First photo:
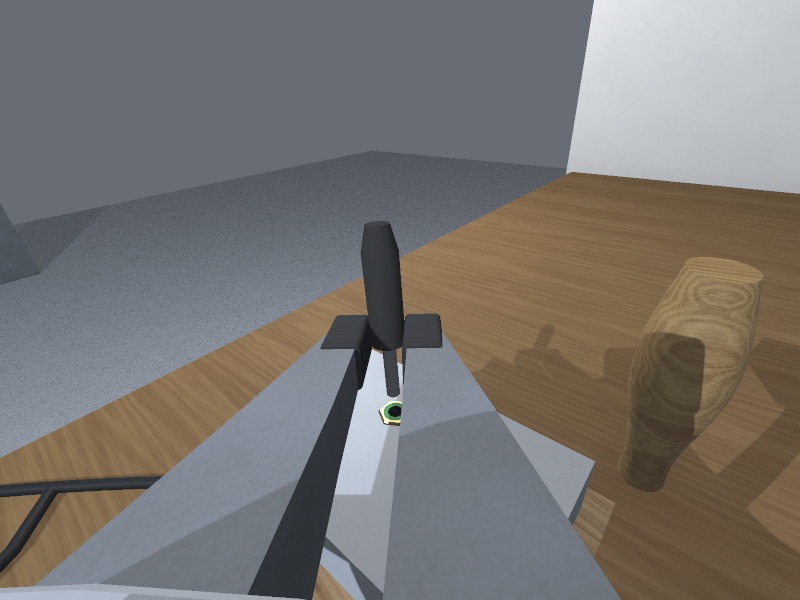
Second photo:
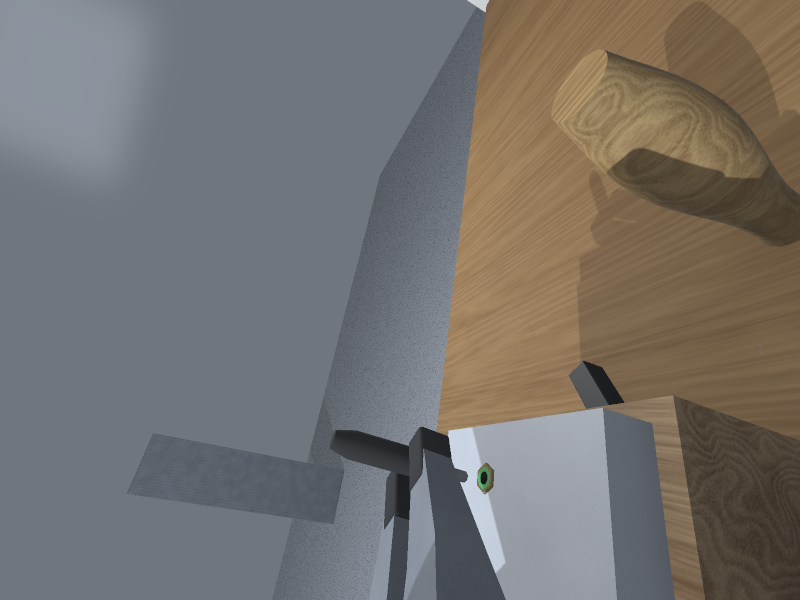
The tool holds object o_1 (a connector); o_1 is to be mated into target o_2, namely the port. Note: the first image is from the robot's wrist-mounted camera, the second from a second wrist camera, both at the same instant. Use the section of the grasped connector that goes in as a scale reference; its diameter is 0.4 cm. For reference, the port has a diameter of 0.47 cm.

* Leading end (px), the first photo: x=393, y=394
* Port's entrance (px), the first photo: x=395, y=411
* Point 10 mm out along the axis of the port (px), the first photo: x=393, y=387
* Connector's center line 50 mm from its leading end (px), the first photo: x=377, y=230
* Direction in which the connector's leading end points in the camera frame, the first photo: [0.07, 0.92, 0.39]
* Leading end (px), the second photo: x=466, y=477
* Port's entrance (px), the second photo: x=483, y=477
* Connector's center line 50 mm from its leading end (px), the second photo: x=337, y=440
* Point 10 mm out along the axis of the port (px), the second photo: x=461, y=473
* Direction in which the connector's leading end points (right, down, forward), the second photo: [0.92, 0.34, 0.20]
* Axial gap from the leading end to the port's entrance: 8.5 mm
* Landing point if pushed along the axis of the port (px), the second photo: x=485, y=481
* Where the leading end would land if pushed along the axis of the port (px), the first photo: x=395, y=414
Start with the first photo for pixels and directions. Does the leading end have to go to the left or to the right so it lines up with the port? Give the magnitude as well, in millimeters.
Right, 0.2 mm
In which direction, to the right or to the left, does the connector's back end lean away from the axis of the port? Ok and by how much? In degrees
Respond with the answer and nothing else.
Left, 1°
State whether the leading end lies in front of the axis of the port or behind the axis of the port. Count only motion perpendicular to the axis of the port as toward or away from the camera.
In front
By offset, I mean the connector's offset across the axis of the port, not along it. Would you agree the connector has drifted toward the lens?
Yes
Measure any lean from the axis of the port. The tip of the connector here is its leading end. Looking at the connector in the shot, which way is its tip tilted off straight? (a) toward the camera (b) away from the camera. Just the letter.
a
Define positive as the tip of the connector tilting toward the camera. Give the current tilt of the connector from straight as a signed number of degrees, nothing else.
7
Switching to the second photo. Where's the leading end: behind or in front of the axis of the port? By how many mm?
In front, 1.0 mm
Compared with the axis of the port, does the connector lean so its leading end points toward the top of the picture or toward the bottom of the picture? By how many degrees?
Down, 4°
